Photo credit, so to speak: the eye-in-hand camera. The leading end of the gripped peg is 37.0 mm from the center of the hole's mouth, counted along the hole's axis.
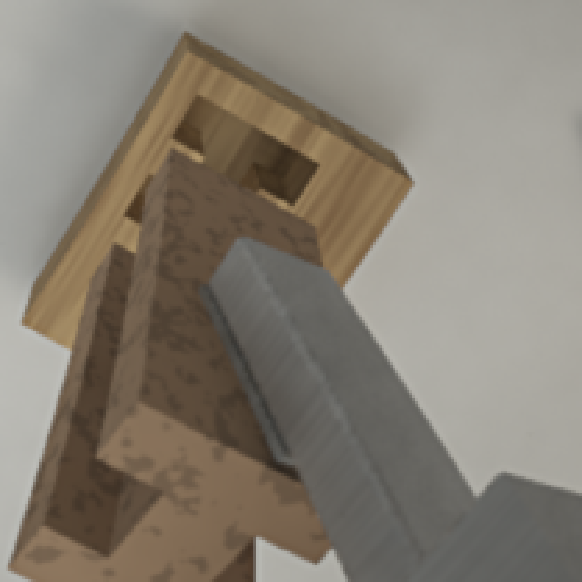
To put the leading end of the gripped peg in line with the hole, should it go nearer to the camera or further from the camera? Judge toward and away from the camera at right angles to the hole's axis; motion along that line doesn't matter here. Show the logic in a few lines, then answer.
Tip at [201, 254], hole at [221, 190]
Gap along the axis ≈ 37.0 mm
Pushed straight in, it lands at [194, 171]
Its miss has a component of 22.6 px nearer to the camera
Scale that way ≈ 5.15 px/mm
Offset = 22.6 / 5.15 = 4.4 mm
=> further
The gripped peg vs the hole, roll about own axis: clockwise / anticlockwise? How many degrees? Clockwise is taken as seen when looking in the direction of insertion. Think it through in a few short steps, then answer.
Across its tip, its midline runs from [130, 215] to [270, 291]
Matched to the hole, that would run from [131, 214] to [269, 292]
So it's rolled about 1° anticlockwise
=> anticlockwise, 1°
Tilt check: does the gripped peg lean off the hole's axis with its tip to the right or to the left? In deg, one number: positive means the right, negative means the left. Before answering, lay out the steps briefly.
Tip at [201, 254]
50 mm back along its center line: [189, 458]
If it were straight, that would be at [211, 445]
The difference has a component of 23.7 px to the left
At about 9.45 px/mm, that's 23.7 / 9.45 = 2.5 mm
Its rear end leans asin(2.5 / 50) = 3° that way, so its tip points to the right
=> 3
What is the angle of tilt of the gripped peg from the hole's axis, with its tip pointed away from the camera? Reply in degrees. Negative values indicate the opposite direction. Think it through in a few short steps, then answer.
If it were straight, the gripped peg would be seen about 24° from end-on
It's seen about 26° from end-on
Its rear end leans 26 - 24 = 2° further from the camera, so its tip points nearer to the camera
=> -2
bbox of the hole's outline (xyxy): [130, 96, 312, 278]
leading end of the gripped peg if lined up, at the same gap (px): [234, 276]
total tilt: 3°
